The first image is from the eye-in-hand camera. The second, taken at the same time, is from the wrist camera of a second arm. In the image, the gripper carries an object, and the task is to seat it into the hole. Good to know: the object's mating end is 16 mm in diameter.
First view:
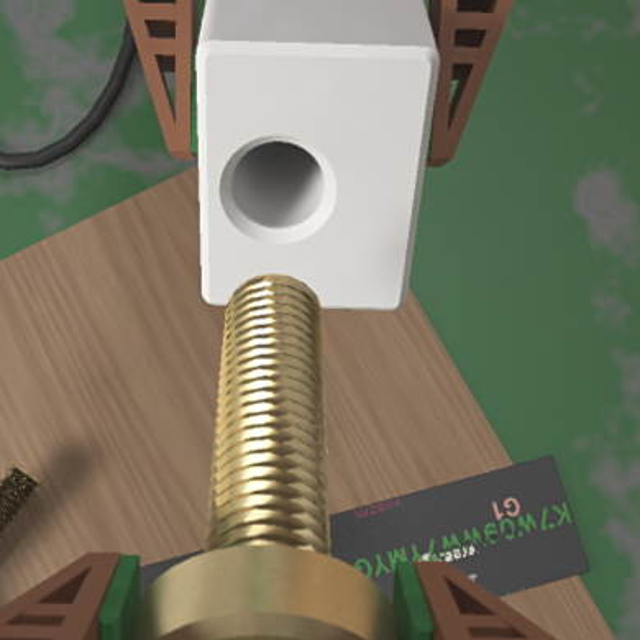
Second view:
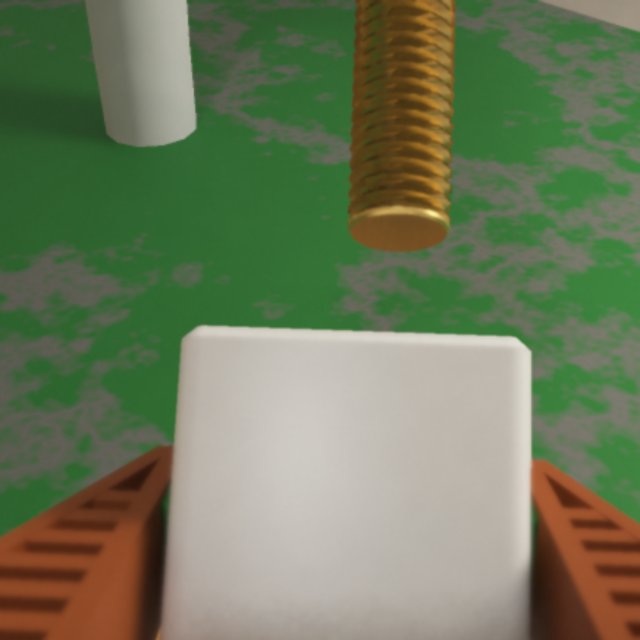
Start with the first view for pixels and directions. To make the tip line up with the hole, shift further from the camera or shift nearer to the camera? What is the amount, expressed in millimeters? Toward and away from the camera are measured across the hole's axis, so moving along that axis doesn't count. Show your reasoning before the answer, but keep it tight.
The first view: tip at (273, 313), hole at (277, 191)
The second view: tip at (398, 233), hole at (396, 382)
Let g be the gap along the axis, d the offset away from the first view's camera, and s the offset to the right in the first view
s ≈ -0.2 mm
In the first view it looks 18.9 mm out along the axis: 0.46 g + 0.89 d = 18.9
In the second view it looks 22.5 mm out along the axis: 0.97 g - 0.24 d + 0.01 s = 22.5
Solving: g = 25.2 mm, d = 8.2 mm
Answer: 8.2 mm nearer
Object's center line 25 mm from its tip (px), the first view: (271, 410)
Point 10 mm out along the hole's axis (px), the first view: (277, 220)
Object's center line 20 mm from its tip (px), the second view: (402, 111)
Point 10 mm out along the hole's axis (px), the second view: (398, 312)
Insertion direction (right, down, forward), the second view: [-0.04, 0.98, -0.17]
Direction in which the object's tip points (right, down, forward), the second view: [-0.04, 0.98, -0.17]
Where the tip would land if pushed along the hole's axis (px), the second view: (393, 396)
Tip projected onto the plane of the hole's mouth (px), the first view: (275, 234)
